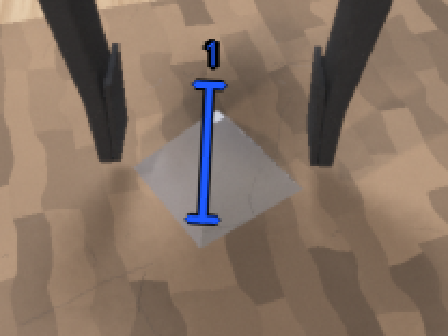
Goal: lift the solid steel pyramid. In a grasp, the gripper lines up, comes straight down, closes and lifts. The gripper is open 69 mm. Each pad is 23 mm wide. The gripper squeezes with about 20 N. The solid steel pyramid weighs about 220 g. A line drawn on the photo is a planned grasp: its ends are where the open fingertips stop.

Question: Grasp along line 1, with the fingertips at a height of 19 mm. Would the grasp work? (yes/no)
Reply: no
